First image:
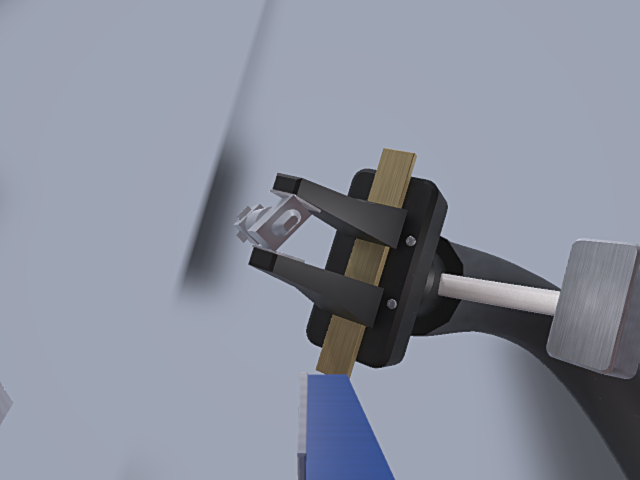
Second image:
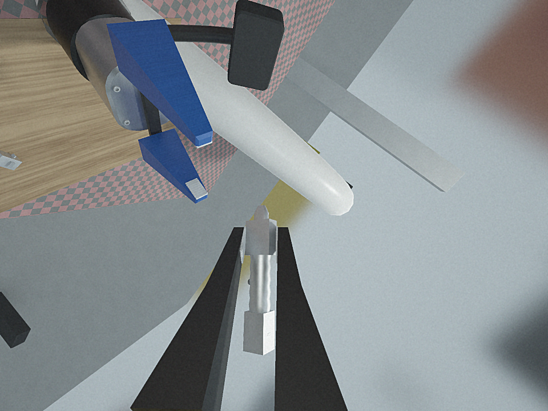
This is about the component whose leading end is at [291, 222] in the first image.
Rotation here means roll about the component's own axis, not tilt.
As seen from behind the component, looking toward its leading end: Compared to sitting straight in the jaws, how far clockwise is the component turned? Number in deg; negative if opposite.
-28
